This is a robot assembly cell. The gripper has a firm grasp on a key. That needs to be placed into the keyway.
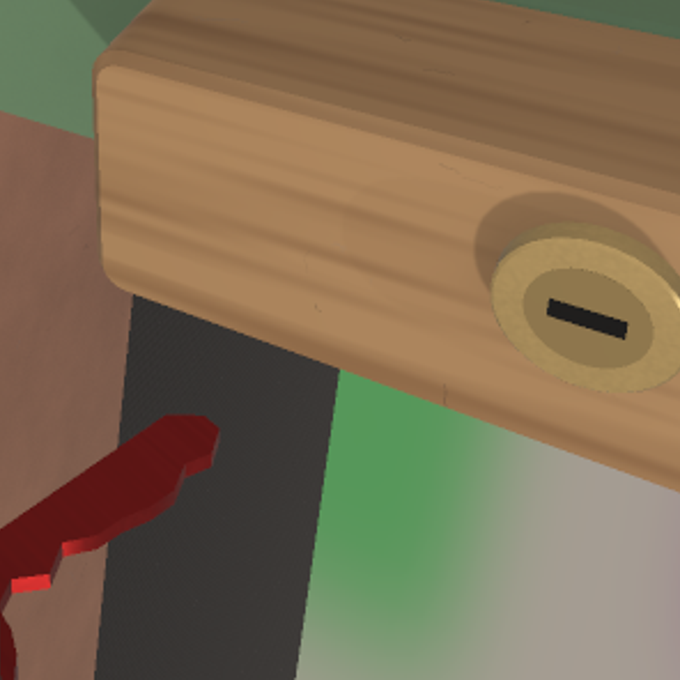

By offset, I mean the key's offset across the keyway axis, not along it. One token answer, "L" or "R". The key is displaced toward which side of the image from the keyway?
L

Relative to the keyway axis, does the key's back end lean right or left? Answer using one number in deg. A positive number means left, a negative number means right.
20

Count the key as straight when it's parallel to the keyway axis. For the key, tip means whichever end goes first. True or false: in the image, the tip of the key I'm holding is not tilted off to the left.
True

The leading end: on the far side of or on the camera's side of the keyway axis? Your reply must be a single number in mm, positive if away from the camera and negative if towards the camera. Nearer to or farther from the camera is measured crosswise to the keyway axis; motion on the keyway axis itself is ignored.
6.6

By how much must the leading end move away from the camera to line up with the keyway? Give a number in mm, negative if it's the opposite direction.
-6.6

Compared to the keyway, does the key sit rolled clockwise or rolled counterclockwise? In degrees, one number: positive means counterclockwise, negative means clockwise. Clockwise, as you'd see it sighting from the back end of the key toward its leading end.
0

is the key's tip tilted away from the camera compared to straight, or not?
no
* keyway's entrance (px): (586, 318)
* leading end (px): (211, 428)
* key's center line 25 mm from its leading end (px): (29, 558)
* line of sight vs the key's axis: 59°
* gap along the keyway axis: 34.9 mm
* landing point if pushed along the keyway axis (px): (320, 236)
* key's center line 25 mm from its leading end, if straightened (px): (104, 616)
